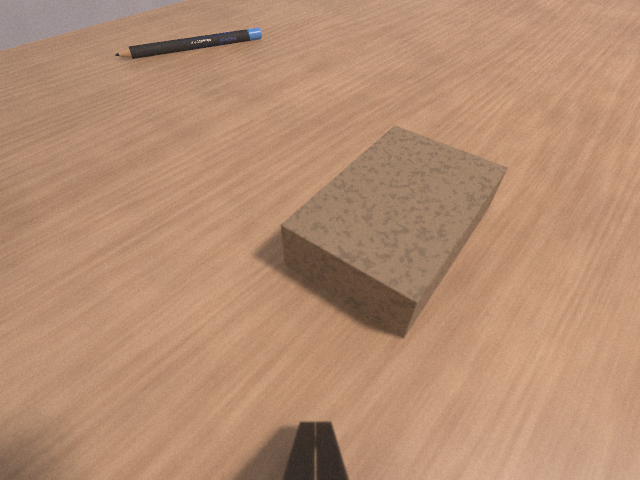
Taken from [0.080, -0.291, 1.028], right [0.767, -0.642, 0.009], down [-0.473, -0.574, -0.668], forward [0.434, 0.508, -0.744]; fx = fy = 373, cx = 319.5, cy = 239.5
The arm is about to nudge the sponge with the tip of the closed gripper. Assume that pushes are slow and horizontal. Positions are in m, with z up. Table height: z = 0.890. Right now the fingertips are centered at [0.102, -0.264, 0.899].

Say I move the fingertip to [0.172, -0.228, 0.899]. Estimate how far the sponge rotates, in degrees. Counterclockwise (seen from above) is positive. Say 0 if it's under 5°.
0

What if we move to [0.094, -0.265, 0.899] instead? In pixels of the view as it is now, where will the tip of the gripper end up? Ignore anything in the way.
[297, 449]
